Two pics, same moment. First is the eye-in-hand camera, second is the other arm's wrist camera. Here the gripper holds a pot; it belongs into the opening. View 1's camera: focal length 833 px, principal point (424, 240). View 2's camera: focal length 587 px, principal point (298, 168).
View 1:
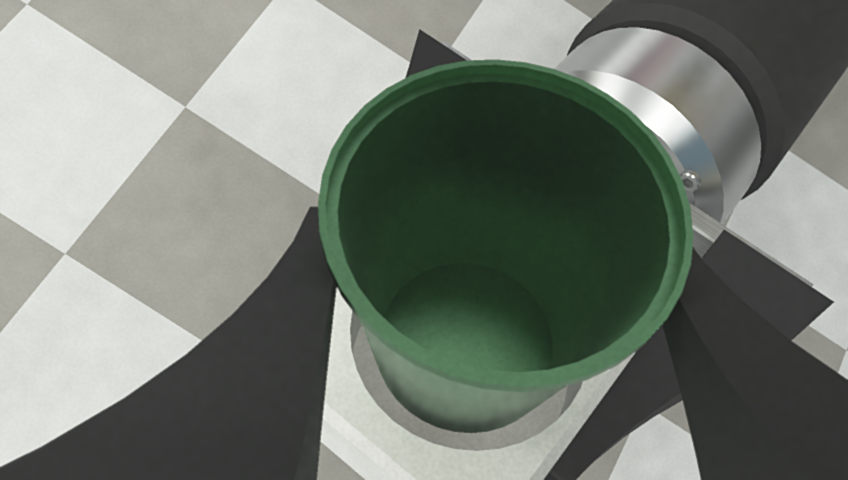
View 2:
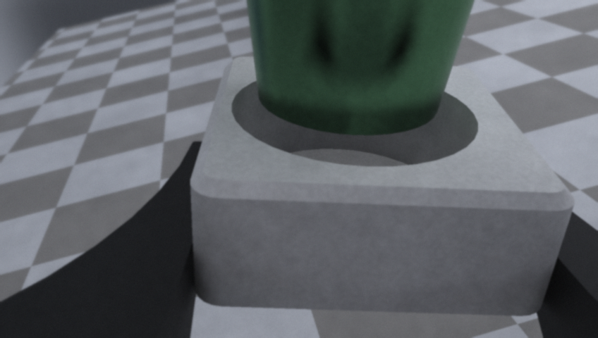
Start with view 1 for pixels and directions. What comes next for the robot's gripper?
It's lined up and straight, so guide it straight in.
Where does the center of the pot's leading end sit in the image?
(466, 342)
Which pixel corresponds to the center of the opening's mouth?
(470, 330)
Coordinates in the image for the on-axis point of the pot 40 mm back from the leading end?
(496, 240)
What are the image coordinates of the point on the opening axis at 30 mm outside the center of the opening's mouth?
(492, 258)
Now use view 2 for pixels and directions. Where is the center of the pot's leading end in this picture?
(347, 96)
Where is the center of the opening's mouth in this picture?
(353, 108)
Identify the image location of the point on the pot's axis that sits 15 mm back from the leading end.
(355, 18)
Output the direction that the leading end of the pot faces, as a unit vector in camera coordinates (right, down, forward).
[-0.05, 0.88, 0.48]
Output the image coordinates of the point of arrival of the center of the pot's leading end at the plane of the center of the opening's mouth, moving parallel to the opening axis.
(346, 102)
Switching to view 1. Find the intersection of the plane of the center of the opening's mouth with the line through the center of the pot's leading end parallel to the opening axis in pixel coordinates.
(465, 344)
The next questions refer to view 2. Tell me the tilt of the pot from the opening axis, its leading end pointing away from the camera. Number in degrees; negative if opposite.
0
